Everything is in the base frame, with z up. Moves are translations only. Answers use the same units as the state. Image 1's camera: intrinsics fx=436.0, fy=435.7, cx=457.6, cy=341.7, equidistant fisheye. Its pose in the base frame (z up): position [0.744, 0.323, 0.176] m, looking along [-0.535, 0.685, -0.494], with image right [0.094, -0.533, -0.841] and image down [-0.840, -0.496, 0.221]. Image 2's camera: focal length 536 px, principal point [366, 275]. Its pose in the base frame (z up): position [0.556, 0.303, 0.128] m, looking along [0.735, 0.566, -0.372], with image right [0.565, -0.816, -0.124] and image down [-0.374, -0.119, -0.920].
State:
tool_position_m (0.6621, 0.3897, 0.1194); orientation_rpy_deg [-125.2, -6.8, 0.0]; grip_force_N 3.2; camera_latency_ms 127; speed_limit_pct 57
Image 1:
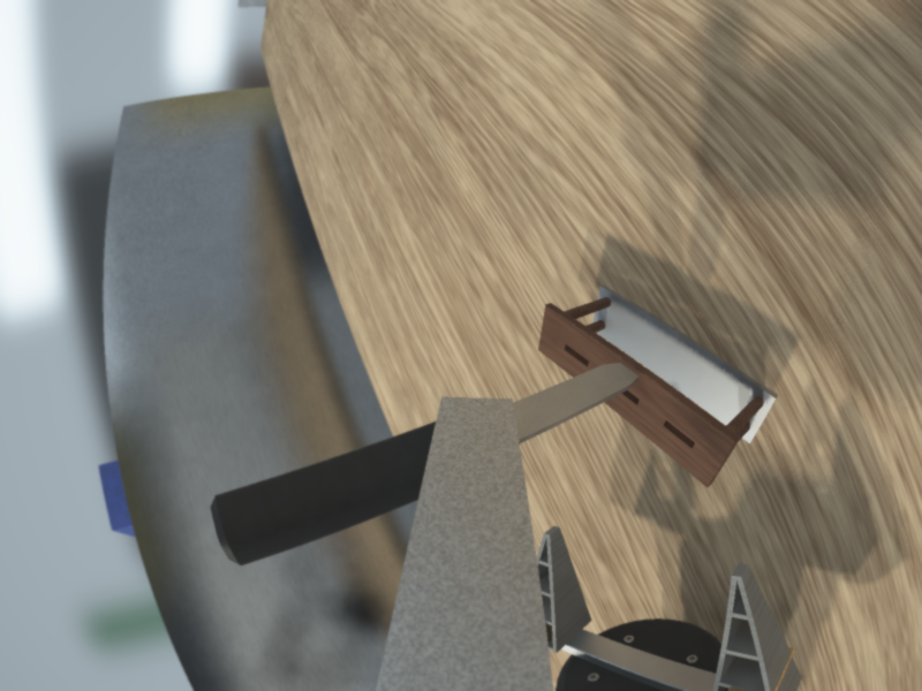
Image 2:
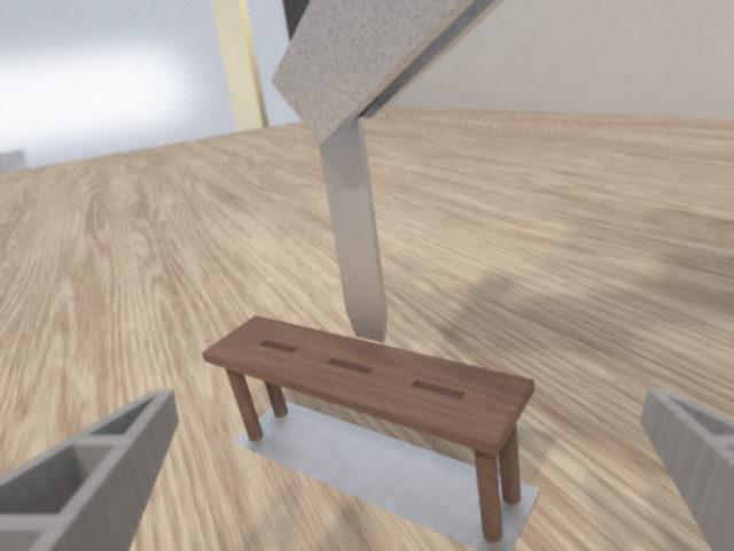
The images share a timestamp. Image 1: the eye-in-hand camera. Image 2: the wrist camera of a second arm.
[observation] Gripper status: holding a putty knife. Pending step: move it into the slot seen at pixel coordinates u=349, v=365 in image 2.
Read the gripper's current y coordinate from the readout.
0.3897
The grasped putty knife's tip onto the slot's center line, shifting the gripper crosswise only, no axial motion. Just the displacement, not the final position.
(-0.0109, -0.0002, -0.0008)
